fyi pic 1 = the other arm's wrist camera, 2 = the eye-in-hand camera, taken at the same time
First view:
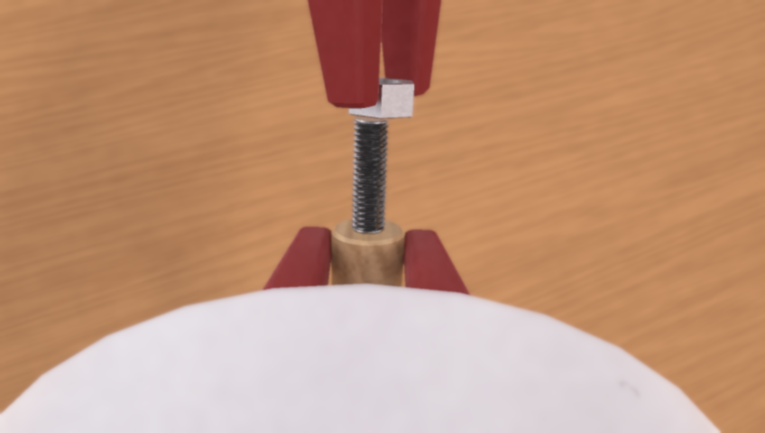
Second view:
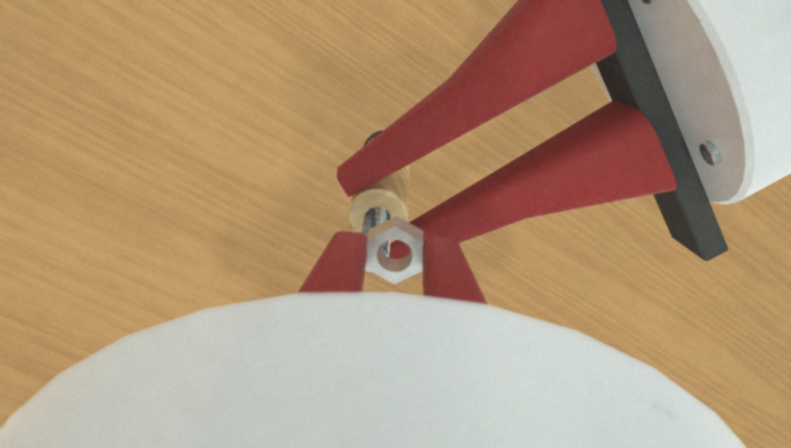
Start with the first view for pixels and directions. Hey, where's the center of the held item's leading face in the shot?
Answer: [380, 114]

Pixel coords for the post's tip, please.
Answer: [371, 118]

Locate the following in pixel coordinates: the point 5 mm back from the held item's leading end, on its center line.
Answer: [381, 81]

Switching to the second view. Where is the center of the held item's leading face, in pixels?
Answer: [396, 243]

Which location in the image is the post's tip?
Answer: [372, 259]

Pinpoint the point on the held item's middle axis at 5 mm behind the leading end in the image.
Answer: [394, 255]

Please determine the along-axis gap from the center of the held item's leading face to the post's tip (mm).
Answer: 1.8 mm

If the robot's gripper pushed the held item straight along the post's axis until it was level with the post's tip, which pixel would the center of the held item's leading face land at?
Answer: [396, 239]

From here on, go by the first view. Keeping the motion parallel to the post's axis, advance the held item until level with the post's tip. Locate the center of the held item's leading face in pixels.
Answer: [380, 125]

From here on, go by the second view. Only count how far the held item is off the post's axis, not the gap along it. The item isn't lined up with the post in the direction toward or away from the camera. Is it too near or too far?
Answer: Too near

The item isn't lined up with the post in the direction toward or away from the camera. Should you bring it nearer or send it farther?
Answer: Farther

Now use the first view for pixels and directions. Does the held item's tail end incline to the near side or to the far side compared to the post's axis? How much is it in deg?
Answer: far side, 1 degree
